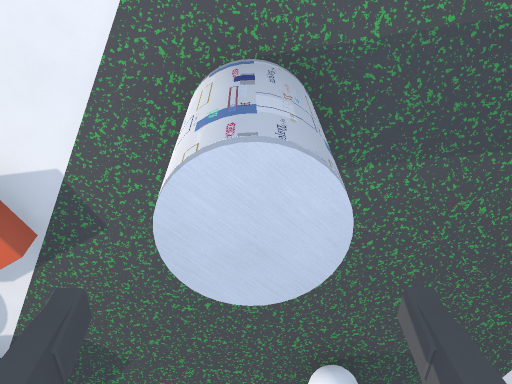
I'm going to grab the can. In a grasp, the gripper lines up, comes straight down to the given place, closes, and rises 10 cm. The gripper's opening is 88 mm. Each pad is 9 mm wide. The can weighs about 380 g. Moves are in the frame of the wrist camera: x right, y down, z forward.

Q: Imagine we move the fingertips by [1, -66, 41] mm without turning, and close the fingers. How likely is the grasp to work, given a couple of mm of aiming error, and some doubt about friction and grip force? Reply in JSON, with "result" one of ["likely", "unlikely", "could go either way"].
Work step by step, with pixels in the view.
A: Open fingertips: [134, 100] and [366, 102]
Their height above the table: 81 mm
Way in: clear.
The fingers overlap it by 29 mm from their tips.
They meet a corner or a slope.
That's too steep for friction to hold.
Answer: {"result": "unlikely"}

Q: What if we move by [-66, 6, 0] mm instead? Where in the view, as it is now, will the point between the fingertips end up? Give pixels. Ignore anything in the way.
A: [14, 322]

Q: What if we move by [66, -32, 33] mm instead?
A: [430, 190]

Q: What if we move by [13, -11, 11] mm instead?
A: [287, 258]

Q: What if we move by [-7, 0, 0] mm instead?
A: [220, 302]

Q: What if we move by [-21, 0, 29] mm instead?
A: [188, 281]

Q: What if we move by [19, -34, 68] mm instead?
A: [292, 187]

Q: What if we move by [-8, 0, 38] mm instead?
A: [226, 277]
